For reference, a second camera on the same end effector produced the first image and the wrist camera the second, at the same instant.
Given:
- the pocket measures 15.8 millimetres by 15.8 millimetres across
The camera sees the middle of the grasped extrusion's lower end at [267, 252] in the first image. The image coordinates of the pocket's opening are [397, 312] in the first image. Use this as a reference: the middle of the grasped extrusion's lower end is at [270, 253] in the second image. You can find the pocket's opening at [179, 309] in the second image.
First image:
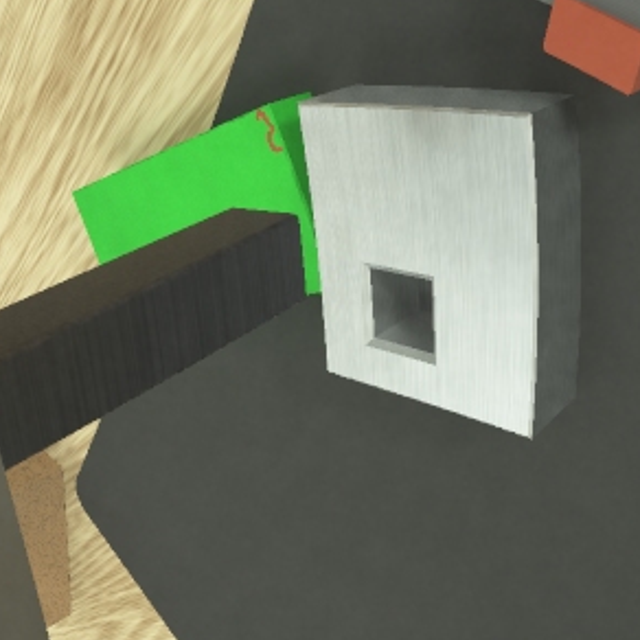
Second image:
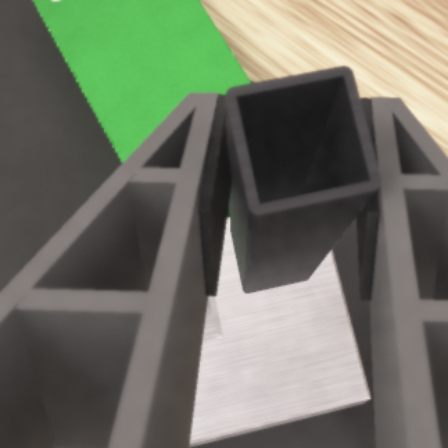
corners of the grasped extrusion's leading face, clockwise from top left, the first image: [228, 206], [298, 214], [306, 301], [238, 288]
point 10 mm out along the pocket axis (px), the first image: [370, 329]
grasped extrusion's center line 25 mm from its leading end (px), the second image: [275, 234]
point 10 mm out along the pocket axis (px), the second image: [175, 302]
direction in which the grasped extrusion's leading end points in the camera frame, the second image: [-0.06, 0.26, 0.96]
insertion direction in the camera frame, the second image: [-0.02, 0.36, 0.93]
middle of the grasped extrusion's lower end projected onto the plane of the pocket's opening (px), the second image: [270, 286]
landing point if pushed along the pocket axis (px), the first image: [387, 198]
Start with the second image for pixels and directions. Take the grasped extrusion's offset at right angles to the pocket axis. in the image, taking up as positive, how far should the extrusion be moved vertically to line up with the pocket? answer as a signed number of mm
-6.0 mm
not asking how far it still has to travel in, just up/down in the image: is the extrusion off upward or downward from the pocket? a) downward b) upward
b
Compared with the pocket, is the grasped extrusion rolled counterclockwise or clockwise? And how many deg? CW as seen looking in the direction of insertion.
0 deg
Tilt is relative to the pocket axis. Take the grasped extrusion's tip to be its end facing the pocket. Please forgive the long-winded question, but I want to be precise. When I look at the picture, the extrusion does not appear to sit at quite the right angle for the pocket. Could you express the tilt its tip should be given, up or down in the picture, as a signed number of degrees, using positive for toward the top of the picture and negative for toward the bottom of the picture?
-6°
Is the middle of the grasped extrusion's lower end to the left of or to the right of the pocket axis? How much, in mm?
23.2 mm right
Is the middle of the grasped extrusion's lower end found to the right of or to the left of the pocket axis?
right
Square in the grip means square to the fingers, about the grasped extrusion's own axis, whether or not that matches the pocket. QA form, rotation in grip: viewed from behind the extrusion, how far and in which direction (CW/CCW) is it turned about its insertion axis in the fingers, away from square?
14° CCW
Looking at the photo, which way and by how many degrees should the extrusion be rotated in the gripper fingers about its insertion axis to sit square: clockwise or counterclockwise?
clockwise, 14°
